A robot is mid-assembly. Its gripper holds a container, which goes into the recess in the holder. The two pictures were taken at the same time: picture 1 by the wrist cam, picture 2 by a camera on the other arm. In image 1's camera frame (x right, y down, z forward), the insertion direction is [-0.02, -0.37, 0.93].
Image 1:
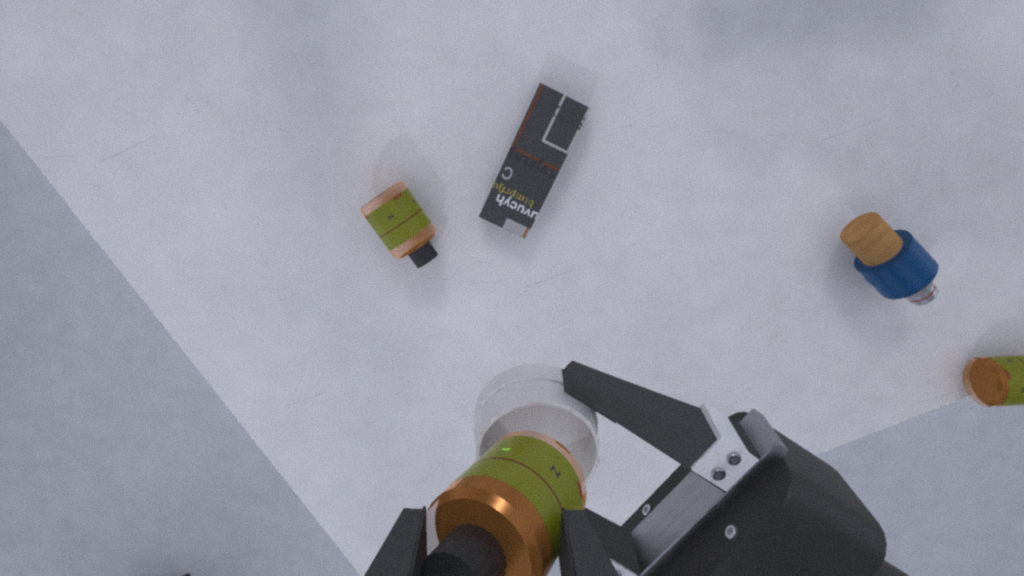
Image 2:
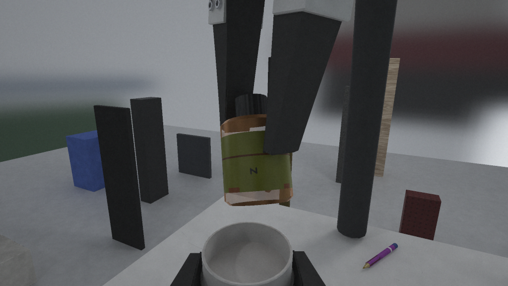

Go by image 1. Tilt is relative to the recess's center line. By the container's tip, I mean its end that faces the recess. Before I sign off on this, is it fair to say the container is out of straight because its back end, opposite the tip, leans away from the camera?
No
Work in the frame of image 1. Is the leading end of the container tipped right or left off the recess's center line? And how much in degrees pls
right, 24°
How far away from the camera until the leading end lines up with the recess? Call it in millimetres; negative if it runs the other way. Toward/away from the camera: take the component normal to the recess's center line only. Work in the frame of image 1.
8.4
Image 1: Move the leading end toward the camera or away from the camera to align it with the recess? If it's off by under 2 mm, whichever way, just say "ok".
away
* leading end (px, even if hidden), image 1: (536, 479)
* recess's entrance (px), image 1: (538, 454)
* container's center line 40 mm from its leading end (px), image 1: (476, 555)
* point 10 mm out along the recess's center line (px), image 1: (539, 474)
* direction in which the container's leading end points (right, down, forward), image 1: [0.41, -0.15, 0.90]
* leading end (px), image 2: (259, 202)
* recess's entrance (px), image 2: (247, 248)
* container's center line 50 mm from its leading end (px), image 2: (251, 103)
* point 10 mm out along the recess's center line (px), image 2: (247, 231)
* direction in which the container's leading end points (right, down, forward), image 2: [0.08, 0.99, -0.14]
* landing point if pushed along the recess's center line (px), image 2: (258, 239)
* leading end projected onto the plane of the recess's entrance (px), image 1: (533, 435)
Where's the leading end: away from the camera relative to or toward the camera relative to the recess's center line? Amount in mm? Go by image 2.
away, 6.4 mm
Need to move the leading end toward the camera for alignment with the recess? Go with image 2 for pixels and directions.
yes
